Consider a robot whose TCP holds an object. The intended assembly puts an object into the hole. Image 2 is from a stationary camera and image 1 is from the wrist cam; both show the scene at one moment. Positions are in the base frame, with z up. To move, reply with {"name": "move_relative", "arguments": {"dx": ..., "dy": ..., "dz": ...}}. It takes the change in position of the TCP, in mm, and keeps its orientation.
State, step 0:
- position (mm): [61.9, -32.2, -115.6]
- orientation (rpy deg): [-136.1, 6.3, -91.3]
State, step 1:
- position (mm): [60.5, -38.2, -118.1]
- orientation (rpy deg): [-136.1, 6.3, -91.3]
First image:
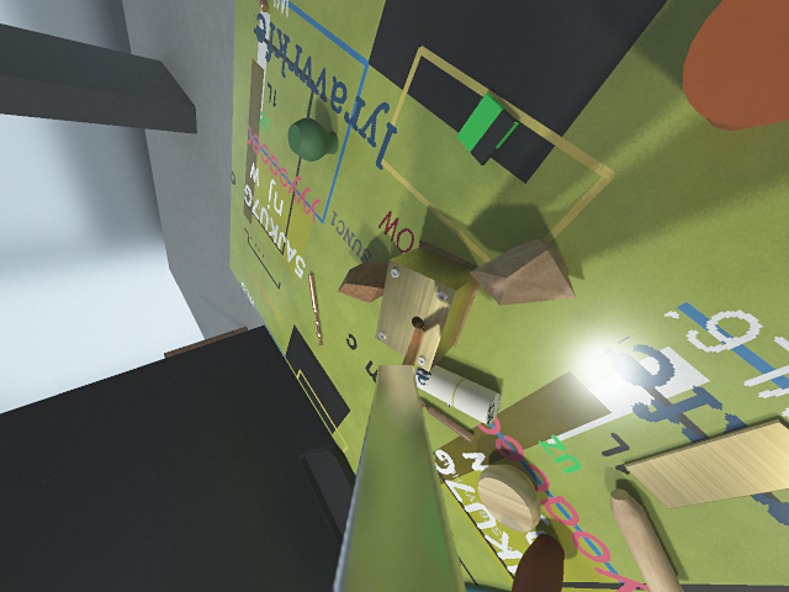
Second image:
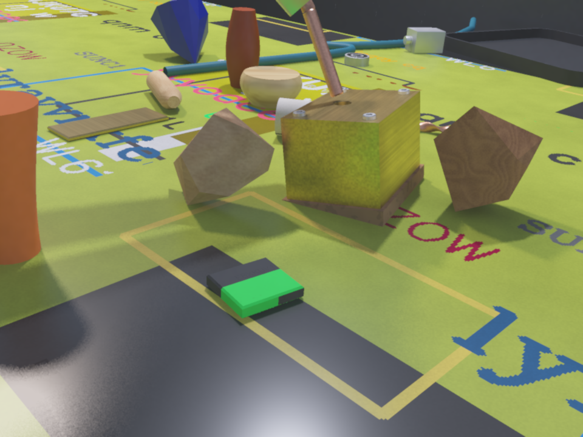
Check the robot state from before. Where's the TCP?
[60.5, -38.2, -118.1]
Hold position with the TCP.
{"name": "move_relative", "arguments": {"dx": 0.0, "dy": 0.0, "dz": 0.0}}
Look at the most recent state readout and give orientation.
[-136.1, 6.3, -91.3]
